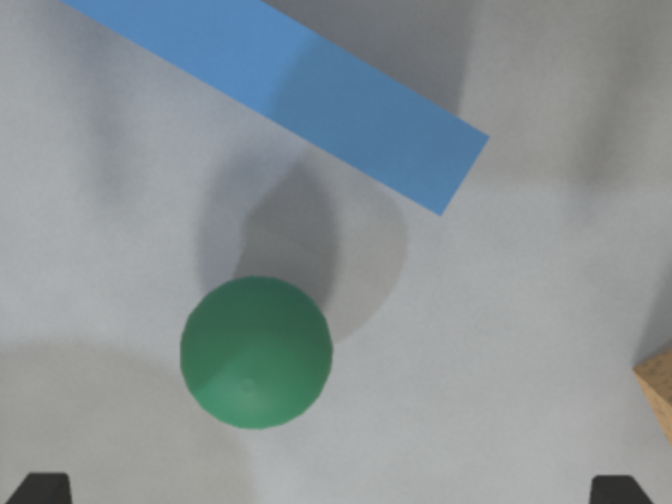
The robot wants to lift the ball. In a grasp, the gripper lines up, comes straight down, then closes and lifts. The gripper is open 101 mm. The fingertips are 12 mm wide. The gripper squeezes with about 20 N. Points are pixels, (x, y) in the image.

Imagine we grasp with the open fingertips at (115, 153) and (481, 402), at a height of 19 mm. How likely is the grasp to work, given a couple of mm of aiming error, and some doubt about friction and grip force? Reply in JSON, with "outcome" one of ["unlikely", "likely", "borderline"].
{"outcome": "unlikely"}
